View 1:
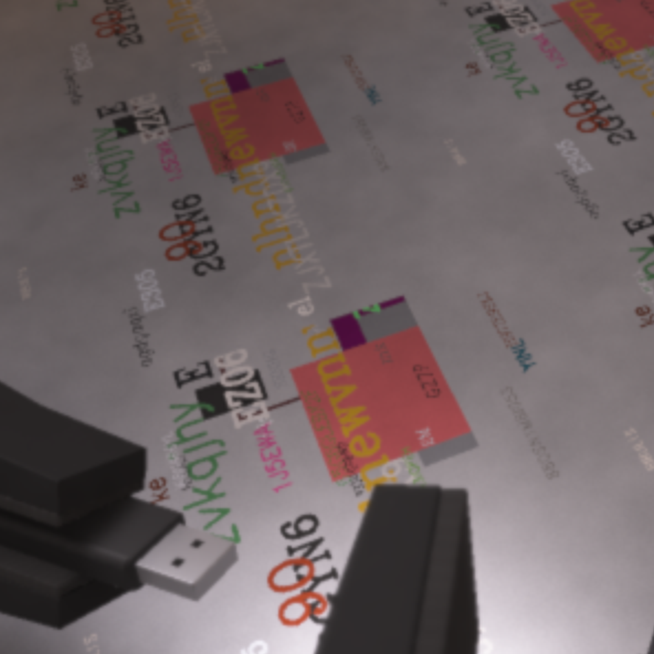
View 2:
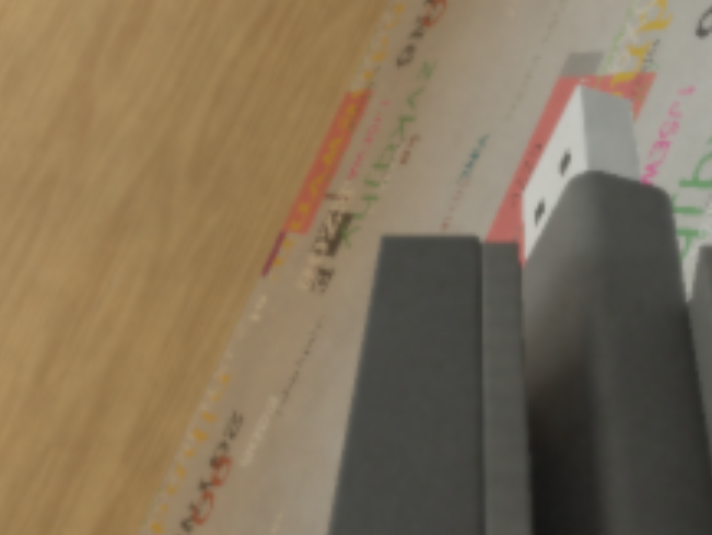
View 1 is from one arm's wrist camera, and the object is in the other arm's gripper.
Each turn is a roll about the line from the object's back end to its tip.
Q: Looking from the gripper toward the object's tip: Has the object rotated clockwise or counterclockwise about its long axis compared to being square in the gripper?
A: Clockwise
